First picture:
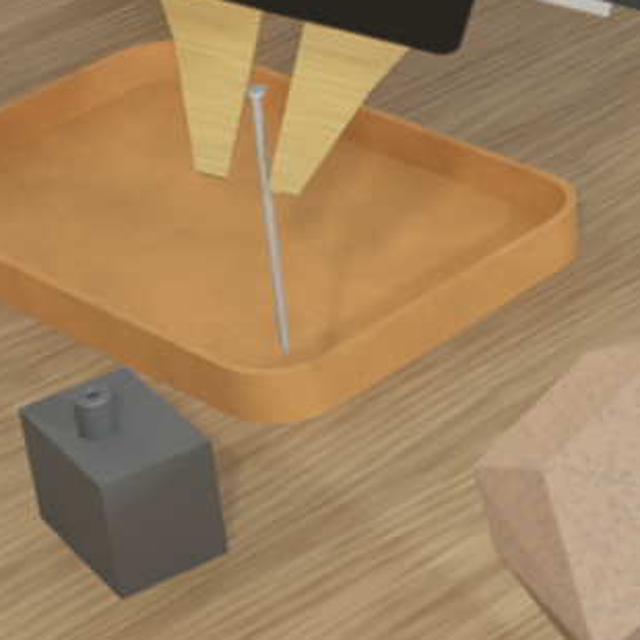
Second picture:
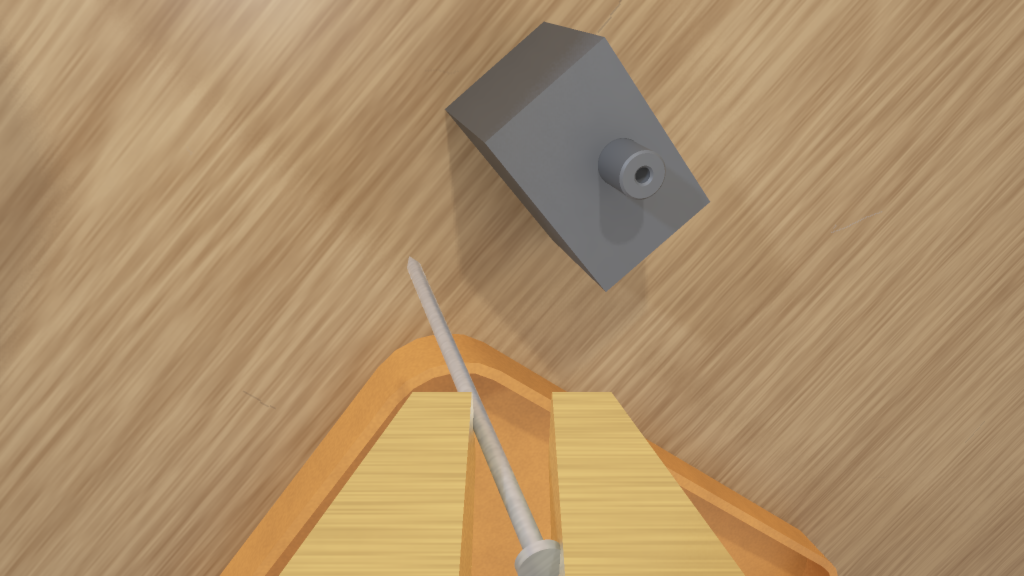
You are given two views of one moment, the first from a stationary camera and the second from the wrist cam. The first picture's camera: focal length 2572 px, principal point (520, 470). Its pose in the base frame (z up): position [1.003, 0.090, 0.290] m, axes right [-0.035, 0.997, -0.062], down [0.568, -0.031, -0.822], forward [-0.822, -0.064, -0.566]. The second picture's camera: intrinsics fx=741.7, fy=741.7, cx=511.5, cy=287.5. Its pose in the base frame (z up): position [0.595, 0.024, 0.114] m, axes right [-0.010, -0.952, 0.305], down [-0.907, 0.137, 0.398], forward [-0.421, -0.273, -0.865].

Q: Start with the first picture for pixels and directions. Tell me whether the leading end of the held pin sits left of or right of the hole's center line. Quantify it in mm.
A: right, 40.7 mm

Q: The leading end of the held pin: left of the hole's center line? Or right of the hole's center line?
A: right

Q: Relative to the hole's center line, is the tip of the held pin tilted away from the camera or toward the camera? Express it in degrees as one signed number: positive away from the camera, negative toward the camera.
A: -6

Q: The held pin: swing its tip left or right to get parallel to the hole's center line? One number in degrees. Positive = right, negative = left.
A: 1

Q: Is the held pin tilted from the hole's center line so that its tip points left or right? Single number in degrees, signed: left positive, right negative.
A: 1
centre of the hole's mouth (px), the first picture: (92, 393)
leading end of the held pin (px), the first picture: (286, 357)
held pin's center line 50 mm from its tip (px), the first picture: (259, 130)
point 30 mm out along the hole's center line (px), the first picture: (68, 267)
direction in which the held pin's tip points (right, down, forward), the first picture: [0.06, 0.88, 0.47]
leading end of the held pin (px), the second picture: (409, 257)
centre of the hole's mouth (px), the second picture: (643, 176)
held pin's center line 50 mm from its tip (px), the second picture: (511, 494)
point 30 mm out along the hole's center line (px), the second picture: (750, 238)
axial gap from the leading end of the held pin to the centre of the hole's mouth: 2.2 mm
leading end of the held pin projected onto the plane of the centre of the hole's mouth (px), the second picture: (407, 252)
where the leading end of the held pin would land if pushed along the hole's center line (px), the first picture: (287, 365)
